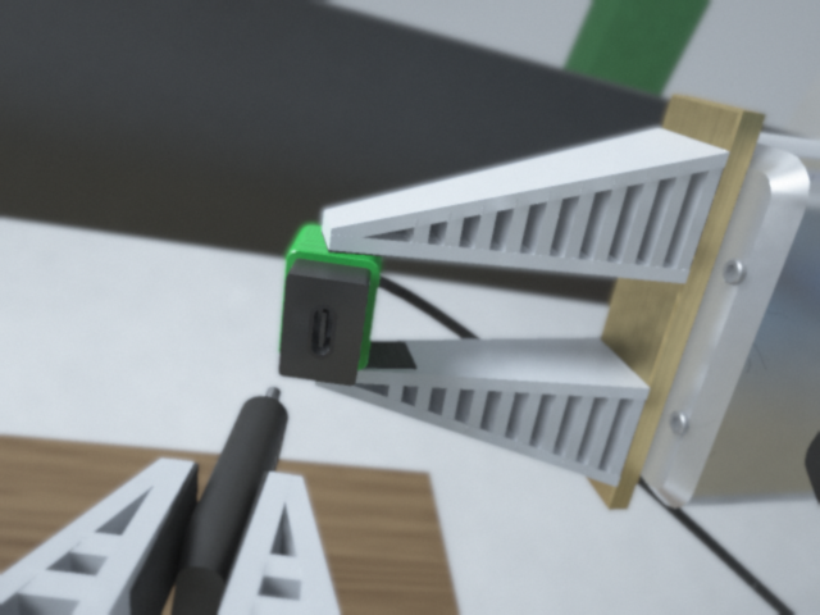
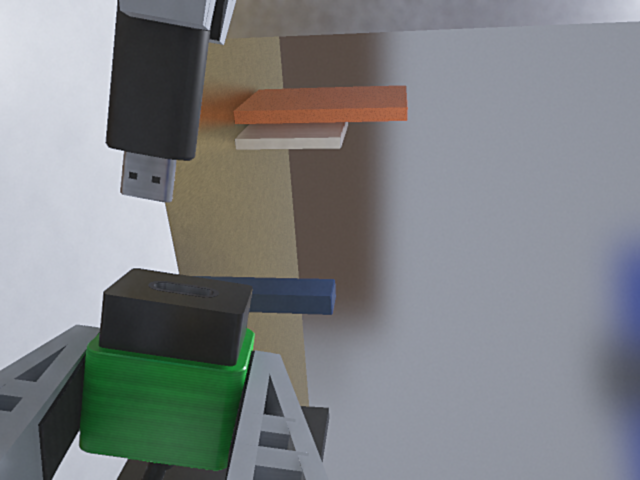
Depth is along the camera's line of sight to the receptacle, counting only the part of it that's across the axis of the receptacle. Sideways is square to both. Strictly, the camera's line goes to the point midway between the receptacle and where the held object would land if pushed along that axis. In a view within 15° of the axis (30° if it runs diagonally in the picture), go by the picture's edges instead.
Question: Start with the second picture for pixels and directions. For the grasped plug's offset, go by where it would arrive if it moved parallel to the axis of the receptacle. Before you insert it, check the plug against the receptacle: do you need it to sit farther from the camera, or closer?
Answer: Closer

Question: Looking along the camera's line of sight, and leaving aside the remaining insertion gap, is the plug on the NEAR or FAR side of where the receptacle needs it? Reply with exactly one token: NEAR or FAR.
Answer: FAR

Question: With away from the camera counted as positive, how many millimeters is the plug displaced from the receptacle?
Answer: 7.7 mm

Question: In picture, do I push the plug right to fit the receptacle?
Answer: Yes

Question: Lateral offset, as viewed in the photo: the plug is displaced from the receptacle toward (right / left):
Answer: Left
